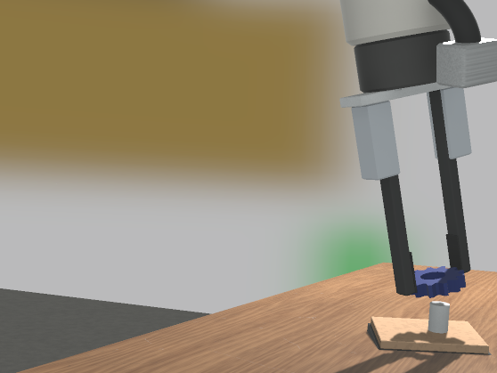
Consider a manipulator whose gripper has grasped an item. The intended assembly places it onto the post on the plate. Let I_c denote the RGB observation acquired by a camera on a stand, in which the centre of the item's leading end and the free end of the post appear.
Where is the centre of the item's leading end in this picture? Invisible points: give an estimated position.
(434, 287)
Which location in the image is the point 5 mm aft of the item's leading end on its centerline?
(433, 280)
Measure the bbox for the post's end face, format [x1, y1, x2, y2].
[429, 301, 449, 306]
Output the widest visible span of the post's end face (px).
20 px
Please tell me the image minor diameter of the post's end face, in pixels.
5 px
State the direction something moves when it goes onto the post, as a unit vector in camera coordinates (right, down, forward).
[-0.05, 0.99, 0.12]
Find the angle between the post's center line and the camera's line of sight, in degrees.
76°
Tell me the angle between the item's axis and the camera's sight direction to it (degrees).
72°
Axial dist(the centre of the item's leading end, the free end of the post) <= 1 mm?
no
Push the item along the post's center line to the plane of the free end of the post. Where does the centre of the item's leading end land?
(433, 304)
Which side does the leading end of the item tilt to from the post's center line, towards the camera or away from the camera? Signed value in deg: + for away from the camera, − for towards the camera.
5
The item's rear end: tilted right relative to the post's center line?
no
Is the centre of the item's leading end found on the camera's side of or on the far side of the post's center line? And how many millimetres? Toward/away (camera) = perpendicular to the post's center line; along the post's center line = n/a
Unclear from this view: somewhere between 8.0 mm to the camera's side and 4.0 mm to the far side. I'd look again from closer, or from another side.
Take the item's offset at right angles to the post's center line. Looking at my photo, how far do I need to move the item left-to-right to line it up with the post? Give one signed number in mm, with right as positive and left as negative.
+4.0 mm
